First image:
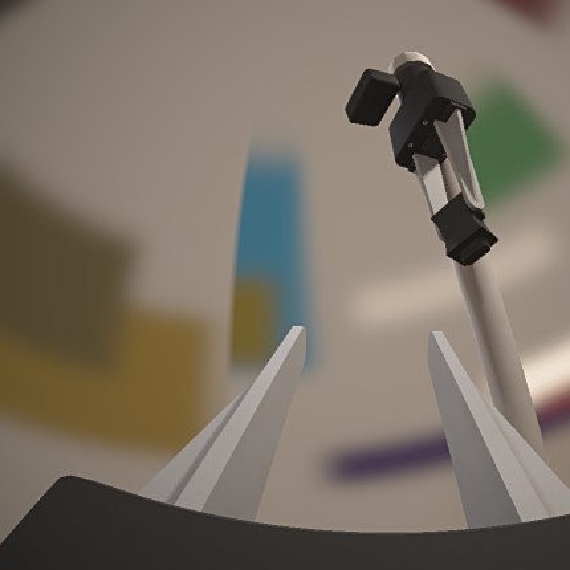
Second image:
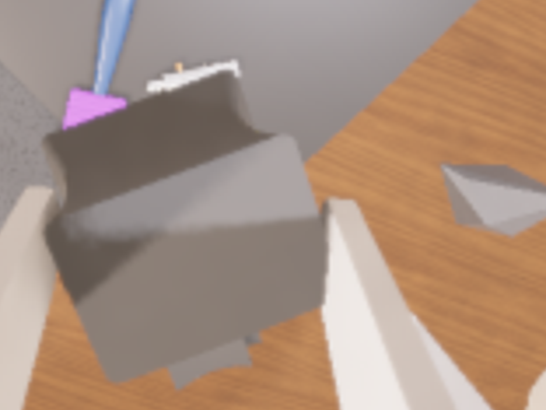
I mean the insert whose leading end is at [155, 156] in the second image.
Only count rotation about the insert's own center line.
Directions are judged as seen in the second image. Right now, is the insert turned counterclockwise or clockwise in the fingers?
Counterclockwise
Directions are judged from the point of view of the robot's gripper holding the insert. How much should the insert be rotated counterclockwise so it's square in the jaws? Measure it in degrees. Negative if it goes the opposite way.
-21
